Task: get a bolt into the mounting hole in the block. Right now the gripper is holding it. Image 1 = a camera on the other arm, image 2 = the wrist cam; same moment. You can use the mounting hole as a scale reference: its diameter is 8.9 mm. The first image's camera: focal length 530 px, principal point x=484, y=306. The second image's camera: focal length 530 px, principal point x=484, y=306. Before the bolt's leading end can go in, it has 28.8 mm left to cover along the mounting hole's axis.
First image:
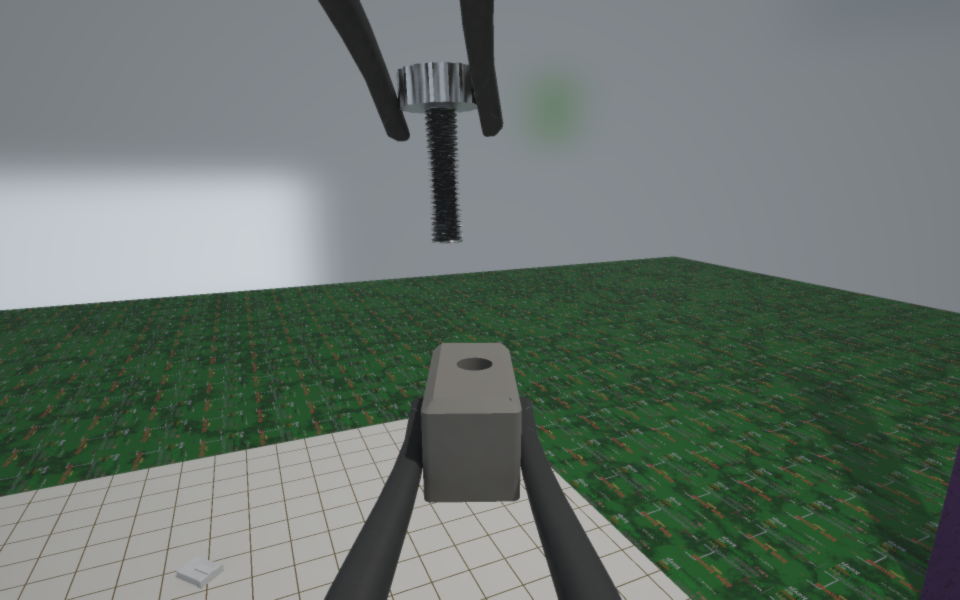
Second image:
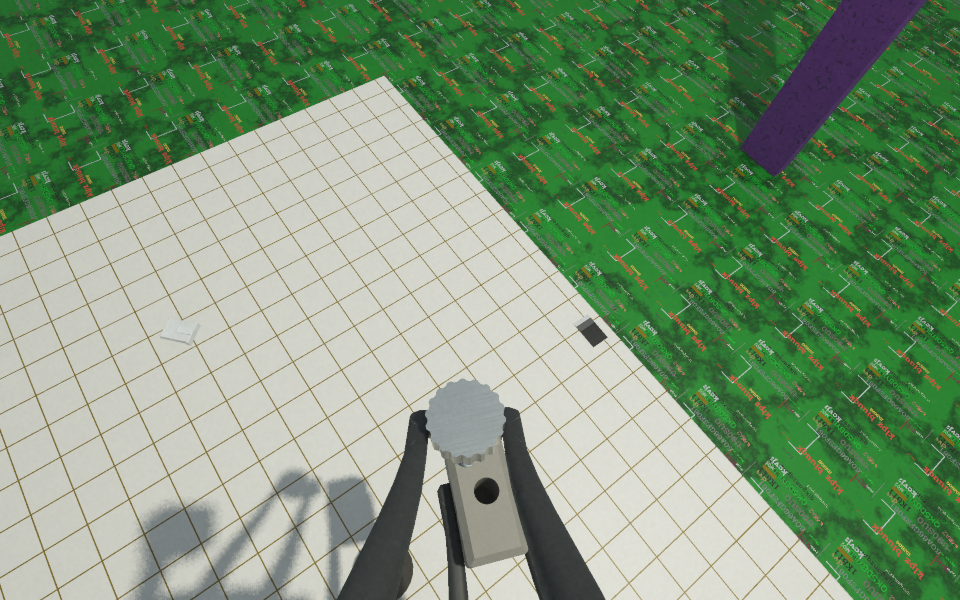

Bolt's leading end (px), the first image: x=447, y=241
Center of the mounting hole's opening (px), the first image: x=474, y=363
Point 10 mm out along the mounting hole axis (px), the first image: x=474, y=324
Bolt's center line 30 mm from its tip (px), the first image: x=440, y=113
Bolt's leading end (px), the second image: x=466, y=454
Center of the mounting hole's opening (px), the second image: x=486, y=490
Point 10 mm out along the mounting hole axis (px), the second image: x=488, y=486
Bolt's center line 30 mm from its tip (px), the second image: x=465, y=427
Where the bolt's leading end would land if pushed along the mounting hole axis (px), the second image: x=463, y=471
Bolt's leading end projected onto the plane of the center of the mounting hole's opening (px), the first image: x=449, y=352

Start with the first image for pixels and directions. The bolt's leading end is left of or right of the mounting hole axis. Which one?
Left

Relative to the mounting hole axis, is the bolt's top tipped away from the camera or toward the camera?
Away

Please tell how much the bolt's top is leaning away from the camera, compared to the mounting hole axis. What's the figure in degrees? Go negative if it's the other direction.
+2

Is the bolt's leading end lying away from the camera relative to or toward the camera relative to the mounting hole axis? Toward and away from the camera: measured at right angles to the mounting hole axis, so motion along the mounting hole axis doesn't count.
Away

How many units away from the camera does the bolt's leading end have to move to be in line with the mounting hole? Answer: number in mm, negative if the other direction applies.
-8.2

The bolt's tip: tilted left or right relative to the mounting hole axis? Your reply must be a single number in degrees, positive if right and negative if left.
+2

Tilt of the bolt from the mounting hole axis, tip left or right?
Right
